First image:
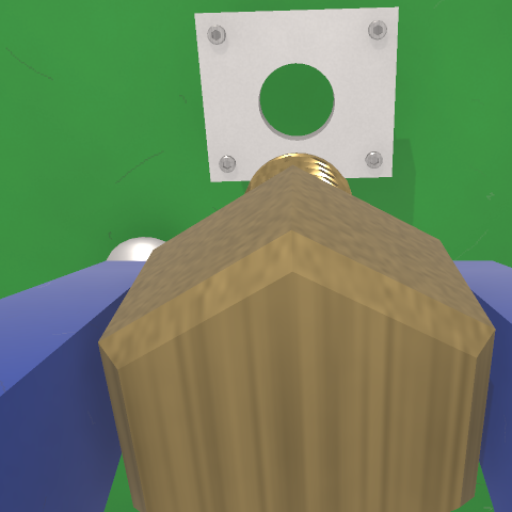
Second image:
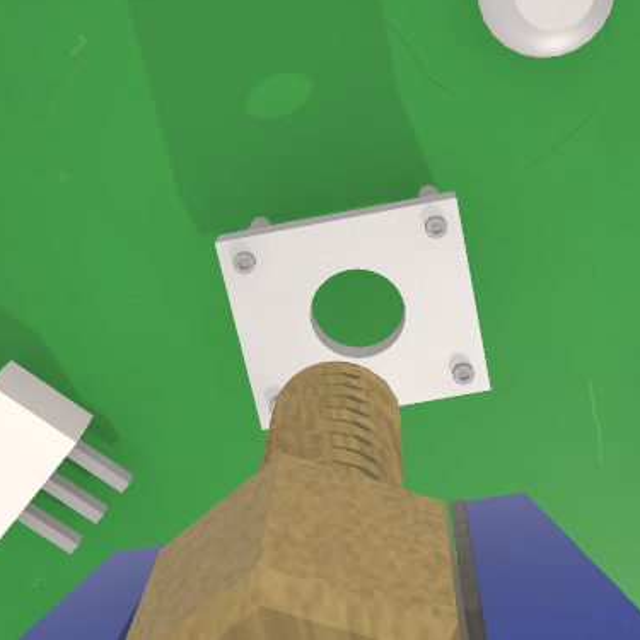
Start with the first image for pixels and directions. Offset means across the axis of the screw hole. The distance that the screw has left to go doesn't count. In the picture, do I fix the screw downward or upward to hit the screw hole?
Fix it upward in the picture.

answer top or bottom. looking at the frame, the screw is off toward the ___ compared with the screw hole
bottom

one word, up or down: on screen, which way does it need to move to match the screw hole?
up
